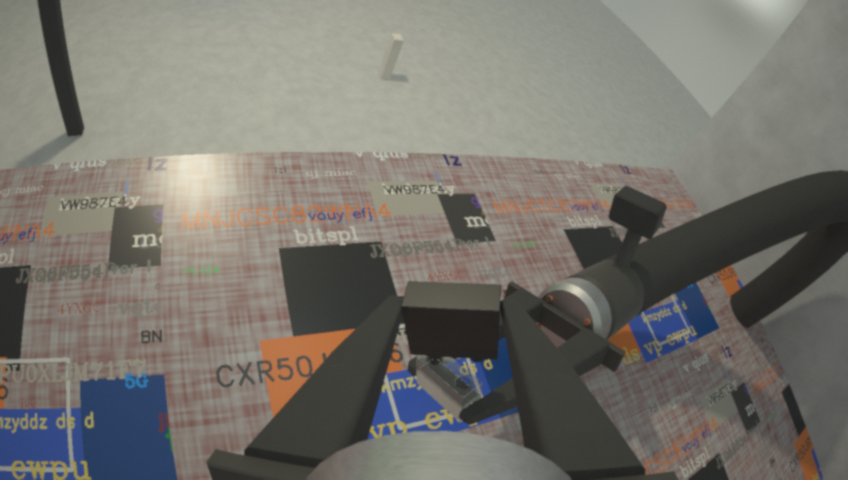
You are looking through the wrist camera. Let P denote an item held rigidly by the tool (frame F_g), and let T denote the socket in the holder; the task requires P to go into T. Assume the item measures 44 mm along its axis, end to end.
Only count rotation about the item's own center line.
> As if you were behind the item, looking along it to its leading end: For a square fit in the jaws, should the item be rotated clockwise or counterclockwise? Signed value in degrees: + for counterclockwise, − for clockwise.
5
